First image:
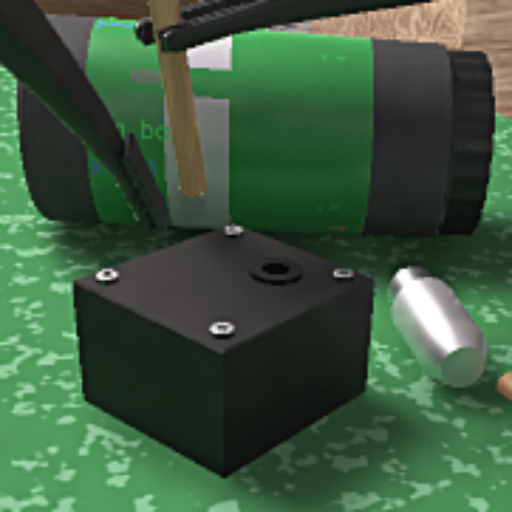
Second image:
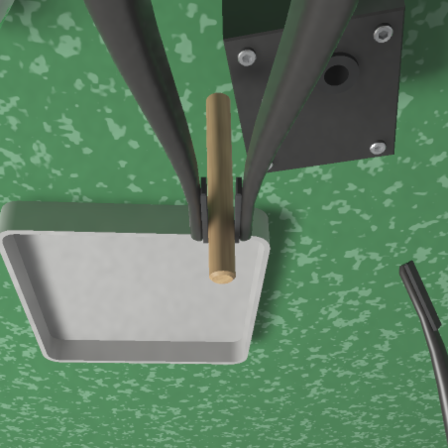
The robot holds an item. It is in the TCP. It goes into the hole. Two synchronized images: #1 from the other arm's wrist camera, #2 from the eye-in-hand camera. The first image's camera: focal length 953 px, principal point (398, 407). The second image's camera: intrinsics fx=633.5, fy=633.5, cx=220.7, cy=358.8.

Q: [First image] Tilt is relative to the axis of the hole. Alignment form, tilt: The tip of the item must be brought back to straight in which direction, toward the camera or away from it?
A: The tip must be brought back 5° toward the camera.
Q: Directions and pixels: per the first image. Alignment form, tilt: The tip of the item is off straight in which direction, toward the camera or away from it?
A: The tip is off straight by 5° away from the camera.
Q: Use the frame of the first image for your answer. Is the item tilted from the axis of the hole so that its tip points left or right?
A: right
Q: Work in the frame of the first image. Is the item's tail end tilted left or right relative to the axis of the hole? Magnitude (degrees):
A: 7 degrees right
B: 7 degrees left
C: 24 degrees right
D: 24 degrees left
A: B
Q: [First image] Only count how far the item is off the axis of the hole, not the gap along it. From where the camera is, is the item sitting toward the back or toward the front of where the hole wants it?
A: back
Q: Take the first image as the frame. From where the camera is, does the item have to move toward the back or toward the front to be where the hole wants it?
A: front
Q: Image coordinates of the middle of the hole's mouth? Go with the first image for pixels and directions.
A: (276, 268)
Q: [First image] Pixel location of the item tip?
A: (194, 193)
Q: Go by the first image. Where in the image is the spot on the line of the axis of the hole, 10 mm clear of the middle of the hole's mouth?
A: (276, 228)
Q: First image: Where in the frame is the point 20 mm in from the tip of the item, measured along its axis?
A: (182, 115)
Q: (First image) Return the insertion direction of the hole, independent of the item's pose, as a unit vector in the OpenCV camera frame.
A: [-0.09, 0.84, 0.53]
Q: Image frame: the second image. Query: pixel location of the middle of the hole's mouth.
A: (336, 75)
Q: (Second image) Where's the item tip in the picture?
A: (218, 99)
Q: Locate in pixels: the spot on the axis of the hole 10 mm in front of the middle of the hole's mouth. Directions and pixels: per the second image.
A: (340, 101)
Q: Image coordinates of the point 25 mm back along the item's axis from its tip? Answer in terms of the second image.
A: (220, 178)
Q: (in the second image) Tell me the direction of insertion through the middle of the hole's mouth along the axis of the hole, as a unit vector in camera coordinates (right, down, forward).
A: [-0.02, -0.89, 0.45]
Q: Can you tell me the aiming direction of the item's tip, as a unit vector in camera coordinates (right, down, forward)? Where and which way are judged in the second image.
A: [-0.02, -0.95, 0.31]
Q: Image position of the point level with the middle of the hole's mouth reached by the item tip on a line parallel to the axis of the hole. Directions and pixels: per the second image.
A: (217, 78)
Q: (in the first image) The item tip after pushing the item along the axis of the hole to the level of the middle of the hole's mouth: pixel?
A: (195, 223)
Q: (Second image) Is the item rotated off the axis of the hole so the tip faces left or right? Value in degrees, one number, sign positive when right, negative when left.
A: +1
